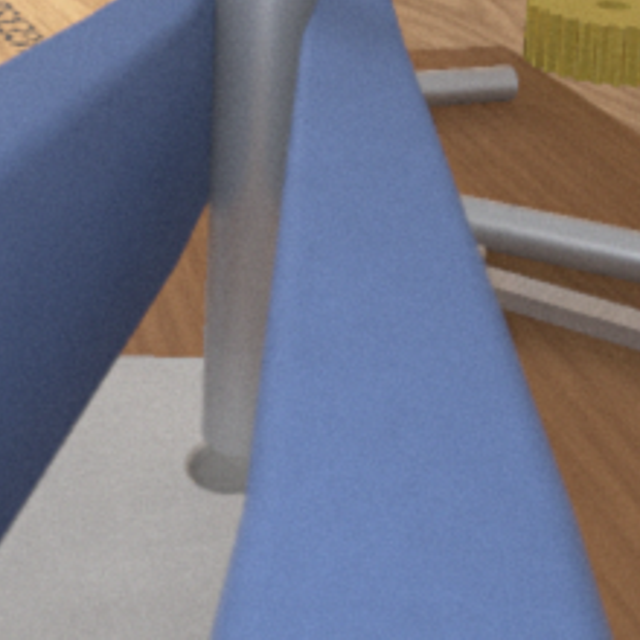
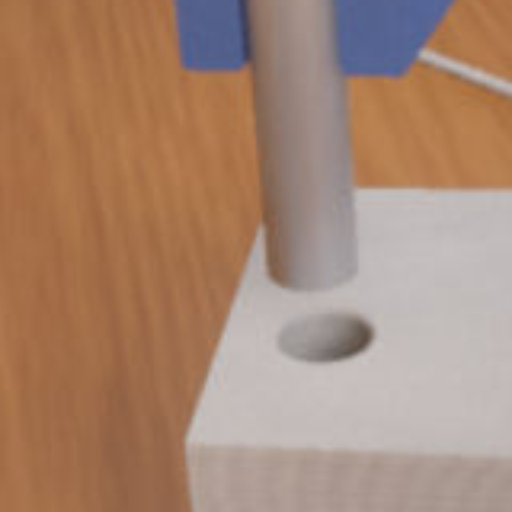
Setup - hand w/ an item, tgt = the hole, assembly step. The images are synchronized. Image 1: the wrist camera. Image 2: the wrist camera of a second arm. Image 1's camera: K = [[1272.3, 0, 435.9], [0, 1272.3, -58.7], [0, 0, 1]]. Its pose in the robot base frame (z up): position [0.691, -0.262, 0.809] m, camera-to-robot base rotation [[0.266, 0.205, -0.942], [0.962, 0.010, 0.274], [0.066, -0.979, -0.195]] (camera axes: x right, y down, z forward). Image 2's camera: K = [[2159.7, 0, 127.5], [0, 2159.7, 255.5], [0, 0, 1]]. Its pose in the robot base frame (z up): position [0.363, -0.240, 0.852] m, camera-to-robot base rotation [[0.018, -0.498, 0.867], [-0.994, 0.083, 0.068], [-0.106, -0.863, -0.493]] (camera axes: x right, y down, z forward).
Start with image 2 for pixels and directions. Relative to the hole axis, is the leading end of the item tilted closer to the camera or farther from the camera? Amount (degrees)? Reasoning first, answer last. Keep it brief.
Leading end at (313, 268)
20 mm back along its center line: (301, 105)
If it were straight, that would be at (301, 106)
The difference has a component of 0.6 px farther from the camera
At about 4.15 px/mm, that's 0.6 / 4.15 = 0.1 mm
Its rear end leans asin(0.1 / 20) = 0° that way
=> 0°
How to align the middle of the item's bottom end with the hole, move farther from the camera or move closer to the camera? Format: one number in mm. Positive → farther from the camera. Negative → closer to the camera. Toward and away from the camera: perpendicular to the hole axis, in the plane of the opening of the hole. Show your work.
Image 2: leading end at (313, 268), hole at (324, 334)
Image 1: leading end at (249, 428), hole at (237, 462)
Let g be the gap along the axis, d the offset away from image 2's camera, and s the offset to the right in image 2
s ≈ -0.7 mm
In image 2 it looks 7.4 mm out along the axis: 0.85 g + 0.53 d = 7.4
In image 1 it looks 3.3 mm out along the axis: 0.83 g - 0.55 d - 0.07 s = 3.3
Solving: g = 6.4 mm, d = 3.7 mm
=> -3.7
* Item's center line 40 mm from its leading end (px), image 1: (264, 66)
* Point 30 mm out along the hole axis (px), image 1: (247, 205)
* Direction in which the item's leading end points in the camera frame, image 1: [-0.07, 0.98, 0.20]
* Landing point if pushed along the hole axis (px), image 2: (316, 317)
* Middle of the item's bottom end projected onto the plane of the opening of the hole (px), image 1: (247, 482)
